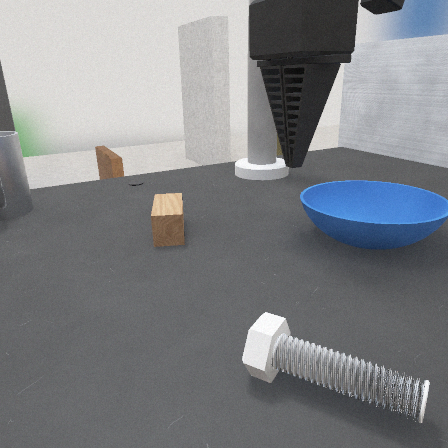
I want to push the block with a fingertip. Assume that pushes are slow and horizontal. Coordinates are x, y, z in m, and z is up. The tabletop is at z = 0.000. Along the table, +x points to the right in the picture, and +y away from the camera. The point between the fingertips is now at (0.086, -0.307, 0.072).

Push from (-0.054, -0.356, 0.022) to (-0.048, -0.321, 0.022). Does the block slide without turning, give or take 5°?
Yes
